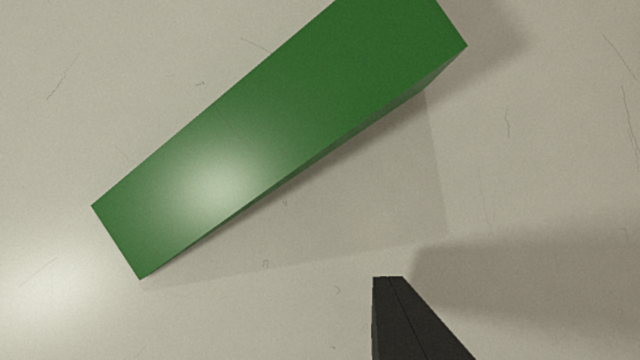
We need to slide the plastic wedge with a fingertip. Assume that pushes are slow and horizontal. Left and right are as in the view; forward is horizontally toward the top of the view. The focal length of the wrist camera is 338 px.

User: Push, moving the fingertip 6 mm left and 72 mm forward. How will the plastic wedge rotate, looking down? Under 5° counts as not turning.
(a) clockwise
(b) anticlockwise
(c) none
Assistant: b
